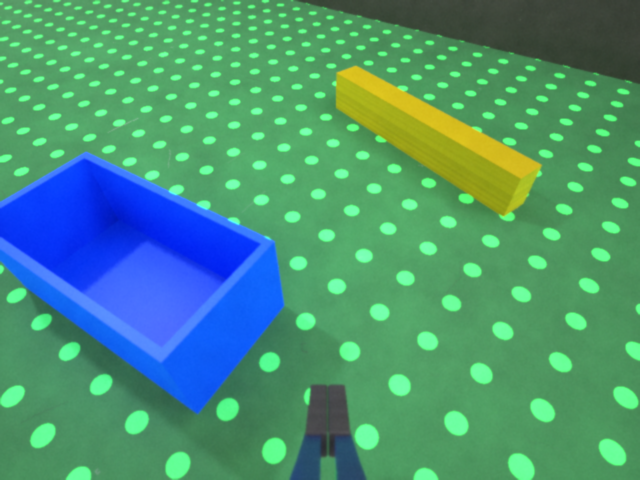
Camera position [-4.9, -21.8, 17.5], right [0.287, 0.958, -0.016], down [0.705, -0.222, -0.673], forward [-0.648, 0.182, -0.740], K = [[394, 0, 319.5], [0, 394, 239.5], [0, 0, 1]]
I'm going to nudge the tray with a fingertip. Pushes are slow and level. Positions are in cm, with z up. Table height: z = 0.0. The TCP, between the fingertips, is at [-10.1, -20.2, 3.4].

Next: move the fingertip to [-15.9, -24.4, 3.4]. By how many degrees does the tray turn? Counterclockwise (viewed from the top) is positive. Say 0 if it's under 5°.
0

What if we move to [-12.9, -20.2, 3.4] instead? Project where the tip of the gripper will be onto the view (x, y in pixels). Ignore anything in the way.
[306, 326]

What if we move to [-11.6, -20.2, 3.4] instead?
[315, 354]
